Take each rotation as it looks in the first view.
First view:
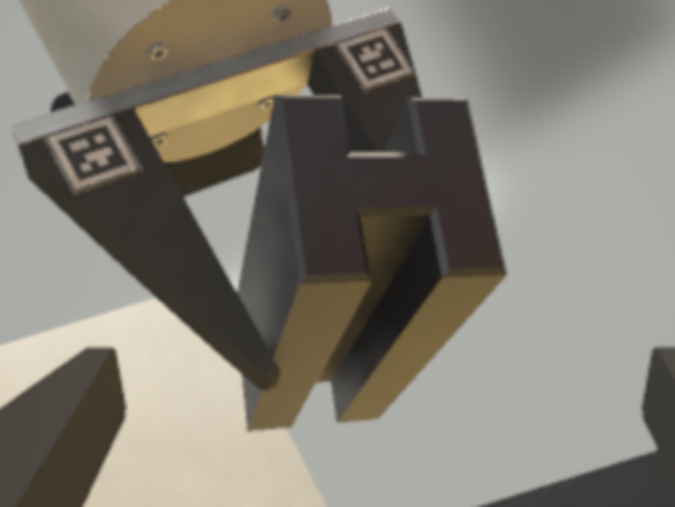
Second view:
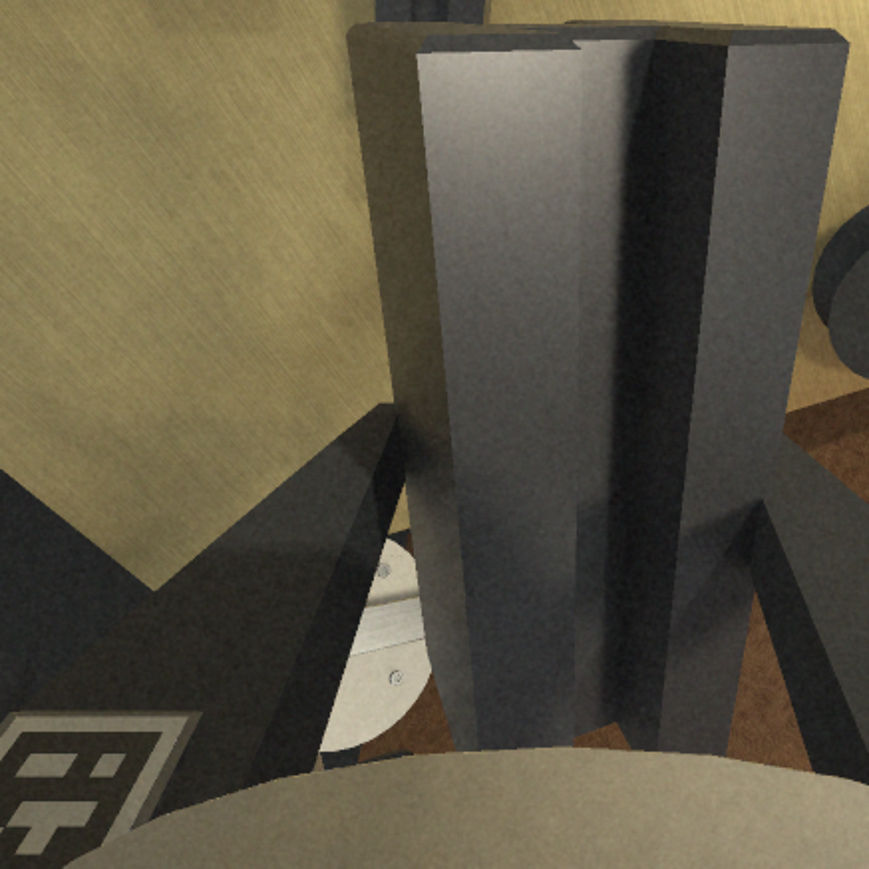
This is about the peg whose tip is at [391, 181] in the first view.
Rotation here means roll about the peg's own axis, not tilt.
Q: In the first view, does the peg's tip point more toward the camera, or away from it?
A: Toward
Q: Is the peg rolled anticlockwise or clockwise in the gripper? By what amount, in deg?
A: Clockwise, 22 degrees
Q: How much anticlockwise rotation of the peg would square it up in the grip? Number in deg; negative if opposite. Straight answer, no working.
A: 22
